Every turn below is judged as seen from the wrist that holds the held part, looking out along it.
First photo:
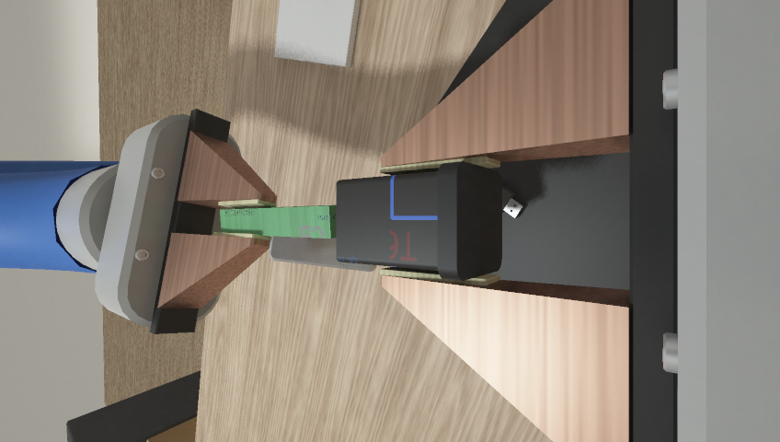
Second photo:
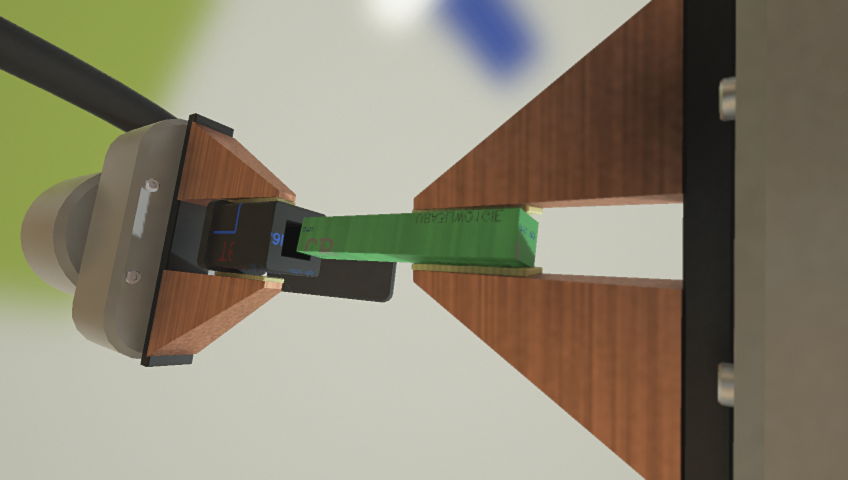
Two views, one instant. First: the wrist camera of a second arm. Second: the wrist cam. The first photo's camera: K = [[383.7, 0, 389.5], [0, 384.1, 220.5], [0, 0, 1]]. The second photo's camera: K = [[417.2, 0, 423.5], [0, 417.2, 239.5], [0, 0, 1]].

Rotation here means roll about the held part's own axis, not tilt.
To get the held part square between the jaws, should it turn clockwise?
No
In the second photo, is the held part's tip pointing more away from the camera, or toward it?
Away
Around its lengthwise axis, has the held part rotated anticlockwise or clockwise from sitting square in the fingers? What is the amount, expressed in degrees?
14 degrees clockwise
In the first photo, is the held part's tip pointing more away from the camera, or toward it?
Toward
